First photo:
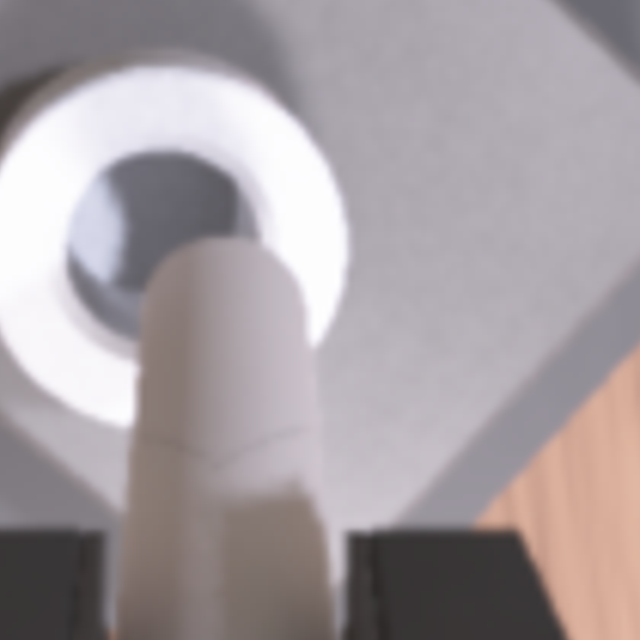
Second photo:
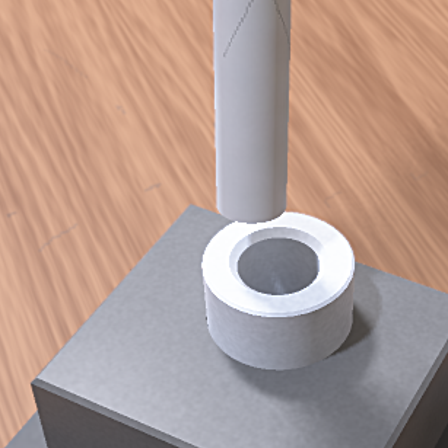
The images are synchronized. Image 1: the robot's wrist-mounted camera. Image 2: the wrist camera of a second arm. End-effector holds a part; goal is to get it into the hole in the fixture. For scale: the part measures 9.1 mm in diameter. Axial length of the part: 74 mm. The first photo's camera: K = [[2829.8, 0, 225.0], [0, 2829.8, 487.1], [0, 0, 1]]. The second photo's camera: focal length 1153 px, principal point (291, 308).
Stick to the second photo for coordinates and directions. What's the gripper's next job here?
Tilt the part's tail end 2 deg left and 9 deg towards the camera, pivoting on its leading end. Shift the part 3 mm right and 2 mm towards the camera. Then push it straight in.
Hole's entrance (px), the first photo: (163, 251)
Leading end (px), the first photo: (225, 317)
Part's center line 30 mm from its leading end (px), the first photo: (225, 544)
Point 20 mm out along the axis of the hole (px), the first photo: (183, 318)
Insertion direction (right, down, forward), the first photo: [-0.07, -0.25, 0.97]
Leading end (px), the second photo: (251, 205)
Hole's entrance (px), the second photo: (278, 260)
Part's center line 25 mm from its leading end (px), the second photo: (252, 24)
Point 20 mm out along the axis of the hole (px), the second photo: (275, 142)
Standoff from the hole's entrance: 9 mm
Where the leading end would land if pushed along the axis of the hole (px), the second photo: (253, 253)
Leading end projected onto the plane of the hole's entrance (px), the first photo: (214, 288)
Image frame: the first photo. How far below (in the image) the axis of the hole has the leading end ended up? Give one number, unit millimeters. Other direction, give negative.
2
